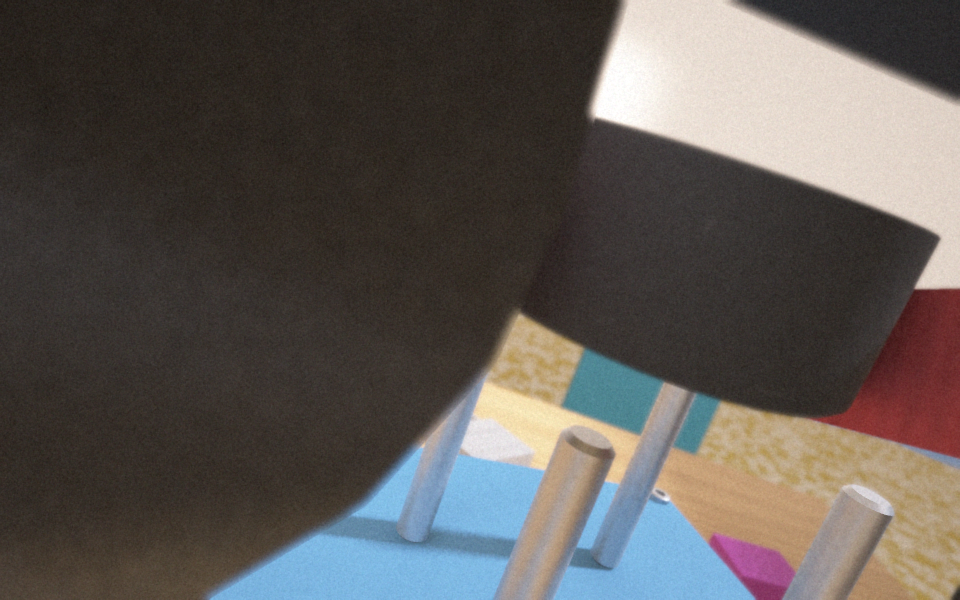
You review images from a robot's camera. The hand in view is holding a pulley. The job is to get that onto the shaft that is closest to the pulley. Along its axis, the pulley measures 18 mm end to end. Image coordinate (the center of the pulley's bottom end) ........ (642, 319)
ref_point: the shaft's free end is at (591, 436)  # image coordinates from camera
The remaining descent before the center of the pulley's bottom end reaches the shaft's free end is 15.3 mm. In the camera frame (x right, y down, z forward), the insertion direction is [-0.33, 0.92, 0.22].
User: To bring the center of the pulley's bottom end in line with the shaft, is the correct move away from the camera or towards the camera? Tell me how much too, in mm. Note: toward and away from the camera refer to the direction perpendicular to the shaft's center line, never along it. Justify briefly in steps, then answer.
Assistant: Bottom at (642, 319), shaft at (591, 436)
Gap along the axis ≈ 15.3 mm
Pushed straight on, it lands at (594, 433)
Its miss has a component of 3.9 px away from the camera
Scale that way ≈ 2.89 px/mm
Offset = 3.9 / 2.89 = 1.3 mm
Final answer: Towards, 1.3 mm
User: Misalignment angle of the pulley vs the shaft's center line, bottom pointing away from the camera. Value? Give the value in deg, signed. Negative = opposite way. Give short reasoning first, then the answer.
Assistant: If it were straight, the pulley would be seen about 81° from end-on
It's seen about 79° from end-on
Its tail end leans 81 - 79 = 2° towards the camera, so its bottom points away from the camera
Final answer: +2
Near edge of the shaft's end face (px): (587, 443)
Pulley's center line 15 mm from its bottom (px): (694, 195)
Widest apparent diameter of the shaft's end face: 45 px
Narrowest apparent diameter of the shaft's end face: 15 px
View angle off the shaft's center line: 70°
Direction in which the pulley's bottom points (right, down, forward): [-0.31, 0.91, 0.26]
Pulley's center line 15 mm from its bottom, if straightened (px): (694, 195)
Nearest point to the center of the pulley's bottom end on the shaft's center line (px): (639, 320)
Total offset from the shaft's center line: 1.4 mm
